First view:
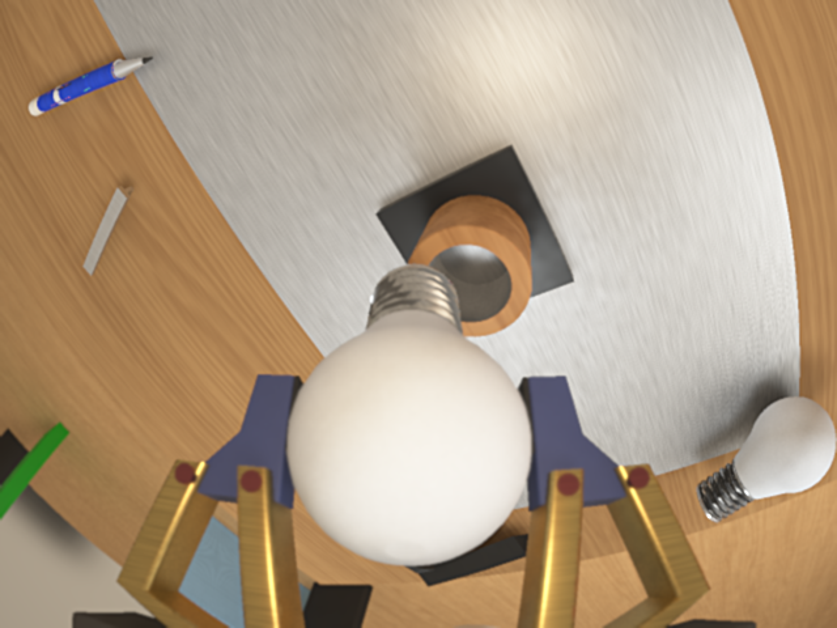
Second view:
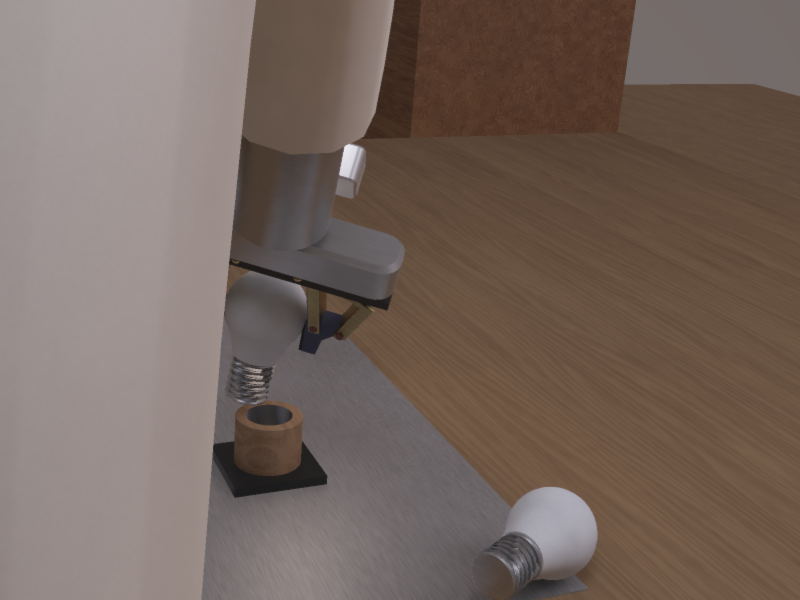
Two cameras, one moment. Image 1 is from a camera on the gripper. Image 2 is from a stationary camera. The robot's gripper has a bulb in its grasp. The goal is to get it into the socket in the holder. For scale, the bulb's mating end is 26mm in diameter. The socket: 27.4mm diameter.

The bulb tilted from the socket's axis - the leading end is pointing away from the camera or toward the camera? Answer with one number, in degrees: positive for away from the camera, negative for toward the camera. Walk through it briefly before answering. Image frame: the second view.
If it were straight, the bulb would be seen about 65° from end-on
It's seen about 63° from end-on
Its back end leans 65 - 63 = 2° toward the camera, so its leading end points away from the camera
So: 2

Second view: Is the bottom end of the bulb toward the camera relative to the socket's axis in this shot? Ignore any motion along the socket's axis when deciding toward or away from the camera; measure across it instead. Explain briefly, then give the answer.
The second view: leading end at (245, 395), socket at (269, 414)
The first view: leading end at (415, 301), socket at (467, 285)
Let g be the gap along the axis, d the offset away from the second view's camera, and s the offset to the right in the second view
s ≈ -14.1 mm
In the second view it looks 11.0 mm out along the axis: 0.9 g + 0.44 d + 0.01 s = 11.0
In the first view it looks 7.9 mm out along the axis: 0.49 g - 0.81 d - 0.31 s = 7.9
Solving: g = 11.2 mm, d = 2.4 mm
So: No

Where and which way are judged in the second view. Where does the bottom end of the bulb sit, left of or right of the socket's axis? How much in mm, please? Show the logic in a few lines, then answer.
Leading end at (245, 395), socket at (269, 414)
Gap along the axis ≈ 11.1 mm
Pushed straight in, it lands at (245, 412)
Its miss has a component of 24.3 px left
Scale that way ≈ 1.72 px/mm
Offset = 24.3 / 1.72 = 14.1 mm
So: Left, 14.1 mm

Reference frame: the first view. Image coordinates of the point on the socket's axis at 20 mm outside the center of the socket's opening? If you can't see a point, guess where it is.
(459, 320)

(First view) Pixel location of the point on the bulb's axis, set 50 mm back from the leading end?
(409, 425)

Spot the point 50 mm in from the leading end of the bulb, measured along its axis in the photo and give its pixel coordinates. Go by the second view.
(264, 318)

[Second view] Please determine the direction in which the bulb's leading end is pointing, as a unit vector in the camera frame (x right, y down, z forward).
[-0.26, 0.90, 0.34]

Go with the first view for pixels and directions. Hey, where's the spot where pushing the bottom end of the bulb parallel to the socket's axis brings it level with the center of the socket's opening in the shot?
(422, 283)
